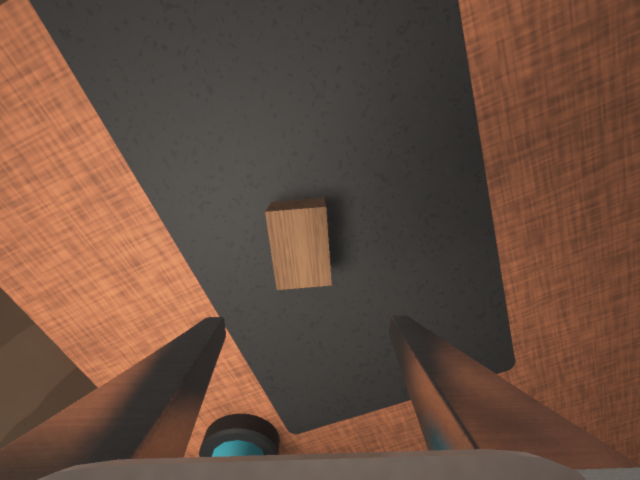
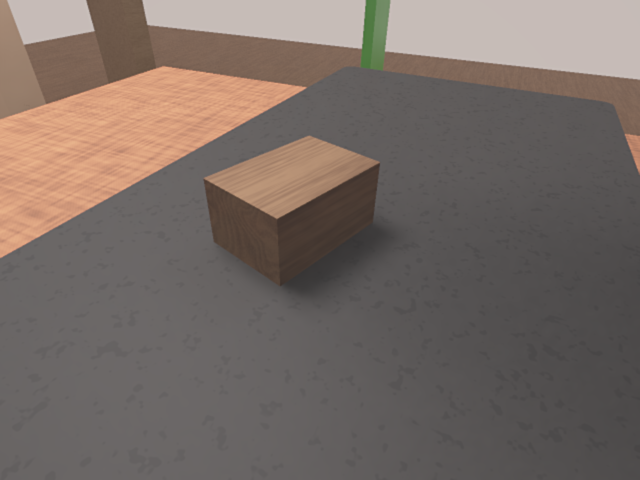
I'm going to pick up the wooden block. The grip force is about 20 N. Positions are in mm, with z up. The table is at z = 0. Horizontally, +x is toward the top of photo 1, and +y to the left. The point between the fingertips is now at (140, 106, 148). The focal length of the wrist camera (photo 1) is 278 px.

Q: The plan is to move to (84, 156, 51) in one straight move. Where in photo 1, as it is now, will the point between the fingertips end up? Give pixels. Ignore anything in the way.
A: (244, 307)

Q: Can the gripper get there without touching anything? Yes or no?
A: Yes

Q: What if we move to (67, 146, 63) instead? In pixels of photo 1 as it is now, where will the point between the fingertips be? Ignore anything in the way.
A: (257, 336)

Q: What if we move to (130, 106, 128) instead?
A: (308, 315)

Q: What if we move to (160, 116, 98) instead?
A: (287, 233)

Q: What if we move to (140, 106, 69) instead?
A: (308, 248)

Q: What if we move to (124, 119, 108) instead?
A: (285, 303)

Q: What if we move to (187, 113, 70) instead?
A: (295, 174)

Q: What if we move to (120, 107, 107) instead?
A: (307, 308)
